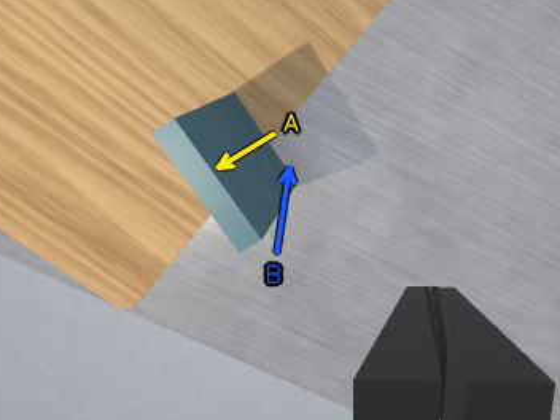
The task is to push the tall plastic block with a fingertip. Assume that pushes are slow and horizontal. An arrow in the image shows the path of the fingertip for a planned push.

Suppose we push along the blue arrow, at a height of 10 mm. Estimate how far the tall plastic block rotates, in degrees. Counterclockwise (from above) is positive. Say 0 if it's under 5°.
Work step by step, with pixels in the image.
The push goes from [276, 252] to [289, 168].
In the image, it goes mostly up.
The center of mass is at [236, 162]. Projected to the push's height, it's at [252, 148].
The push's line passes right of the center of mass.
Pushing up, right of the center of mass, turns it counterclockwise.
Answer: 37
